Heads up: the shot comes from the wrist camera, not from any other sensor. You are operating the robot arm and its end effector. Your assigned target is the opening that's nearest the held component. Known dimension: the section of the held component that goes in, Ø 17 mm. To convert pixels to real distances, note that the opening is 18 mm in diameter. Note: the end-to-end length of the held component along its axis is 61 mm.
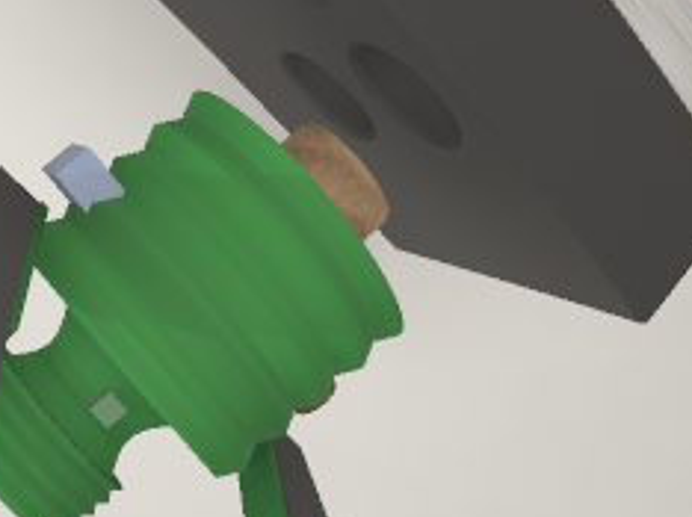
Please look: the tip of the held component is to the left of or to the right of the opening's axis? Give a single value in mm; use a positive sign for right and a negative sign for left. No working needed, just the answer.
1.0
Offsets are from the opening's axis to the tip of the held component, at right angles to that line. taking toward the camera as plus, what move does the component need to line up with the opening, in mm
+2.9 mm
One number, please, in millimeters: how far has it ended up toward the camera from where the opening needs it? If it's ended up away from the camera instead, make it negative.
-2.9 mm
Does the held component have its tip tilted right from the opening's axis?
Yes
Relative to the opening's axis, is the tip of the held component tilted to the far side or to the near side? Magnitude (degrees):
1.3° to the far side
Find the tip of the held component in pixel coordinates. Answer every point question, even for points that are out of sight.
(346, 170)
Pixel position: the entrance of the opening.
(404, 96)
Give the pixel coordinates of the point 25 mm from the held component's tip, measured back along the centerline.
(205, 291)
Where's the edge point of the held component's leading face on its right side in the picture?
(386, 216)
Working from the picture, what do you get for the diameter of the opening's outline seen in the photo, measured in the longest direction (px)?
135
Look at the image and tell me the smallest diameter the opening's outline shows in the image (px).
44
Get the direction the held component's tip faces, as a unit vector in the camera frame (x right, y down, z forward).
[0.76, -0.65, 0.02]
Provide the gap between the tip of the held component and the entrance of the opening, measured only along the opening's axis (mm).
12.3
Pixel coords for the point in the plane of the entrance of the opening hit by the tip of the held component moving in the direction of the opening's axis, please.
(405, 106)
